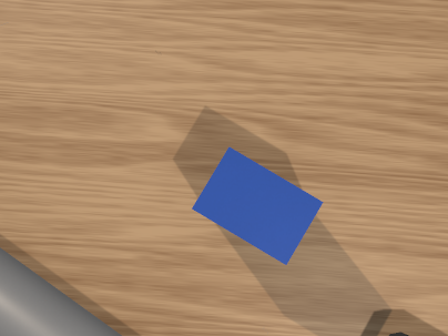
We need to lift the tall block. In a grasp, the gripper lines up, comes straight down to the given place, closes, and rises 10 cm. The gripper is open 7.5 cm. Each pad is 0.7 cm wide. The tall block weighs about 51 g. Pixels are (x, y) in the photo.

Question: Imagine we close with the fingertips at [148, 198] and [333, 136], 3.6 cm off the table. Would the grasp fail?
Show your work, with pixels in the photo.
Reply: Way in: clear.
The fingers overlap it by 2.5 cm from their tips.
They meet a corner or a slope.
That's too steep for friction to hold.
Answer: Yes.
